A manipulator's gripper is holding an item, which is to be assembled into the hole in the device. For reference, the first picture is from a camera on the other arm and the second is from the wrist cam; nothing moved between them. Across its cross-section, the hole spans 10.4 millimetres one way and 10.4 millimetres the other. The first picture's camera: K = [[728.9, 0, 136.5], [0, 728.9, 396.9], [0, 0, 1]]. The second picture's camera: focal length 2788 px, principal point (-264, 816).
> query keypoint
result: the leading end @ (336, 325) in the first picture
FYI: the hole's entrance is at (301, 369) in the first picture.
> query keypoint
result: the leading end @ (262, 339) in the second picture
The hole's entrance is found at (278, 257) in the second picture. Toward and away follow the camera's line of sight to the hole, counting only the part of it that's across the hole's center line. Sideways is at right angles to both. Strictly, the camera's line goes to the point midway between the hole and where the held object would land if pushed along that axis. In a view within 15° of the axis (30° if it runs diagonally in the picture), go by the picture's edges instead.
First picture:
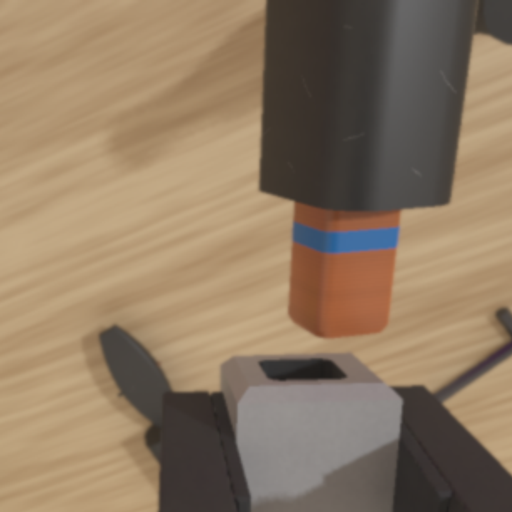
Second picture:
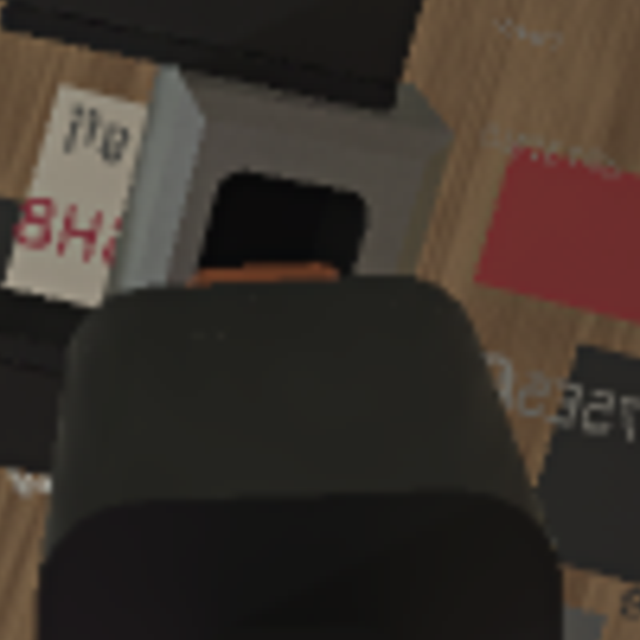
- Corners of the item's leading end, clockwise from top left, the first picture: (288, 319), (349, 312), (387, 332), (321, 339)
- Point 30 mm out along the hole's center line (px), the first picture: (312, 130)
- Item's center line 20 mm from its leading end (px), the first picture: (349, 165)
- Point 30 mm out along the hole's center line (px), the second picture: (337, 389)
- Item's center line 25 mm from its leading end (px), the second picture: (274, 453)
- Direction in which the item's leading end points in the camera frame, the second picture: [0.14, -0.42, 0.90]
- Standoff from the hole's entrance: 0.0060 m
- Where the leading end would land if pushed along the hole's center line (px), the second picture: (253, 314)
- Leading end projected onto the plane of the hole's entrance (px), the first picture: (333, 369)

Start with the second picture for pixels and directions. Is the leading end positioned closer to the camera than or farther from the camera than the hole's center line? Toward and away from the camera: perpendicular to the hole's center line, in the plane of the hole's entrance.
Farther

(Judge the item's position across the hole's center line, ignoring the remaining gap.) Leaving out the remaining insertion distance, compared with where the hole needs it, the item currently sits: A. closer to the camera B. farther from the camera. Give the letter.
B

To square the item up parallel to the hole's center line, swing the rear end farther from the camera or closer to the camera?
Farther

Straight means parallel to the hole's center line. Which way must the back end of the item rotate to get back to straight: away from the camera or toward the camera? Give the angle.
Away from the camera, 3°

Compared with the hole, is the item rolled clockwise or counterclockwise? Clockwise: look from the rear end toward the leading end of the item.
Counterclockwise

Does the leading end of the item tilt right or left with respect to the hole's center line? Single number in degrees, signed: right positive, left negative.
4

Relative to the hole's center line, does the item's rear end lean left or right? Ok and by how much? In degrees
4 deg left
